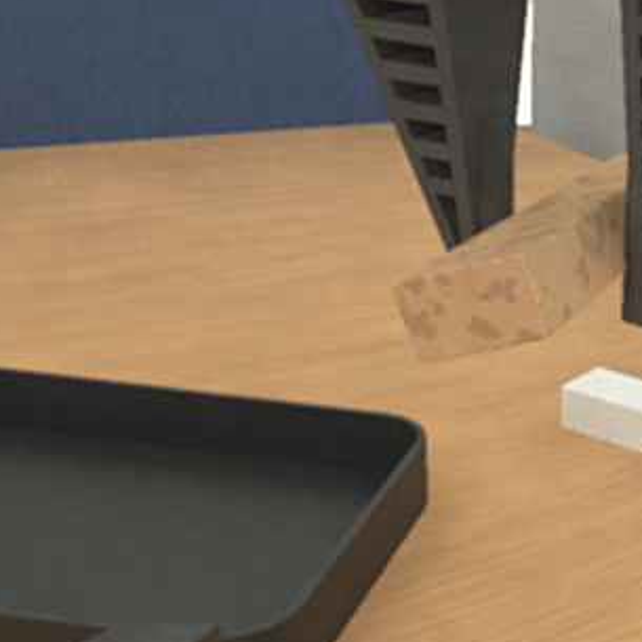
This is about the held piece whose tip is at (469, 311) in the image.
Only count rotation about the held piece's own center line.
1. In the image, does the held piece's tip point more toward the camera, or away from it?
Toward
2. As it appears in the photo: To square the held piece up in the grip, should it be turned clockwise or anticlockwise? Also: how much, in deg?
21° clockwise
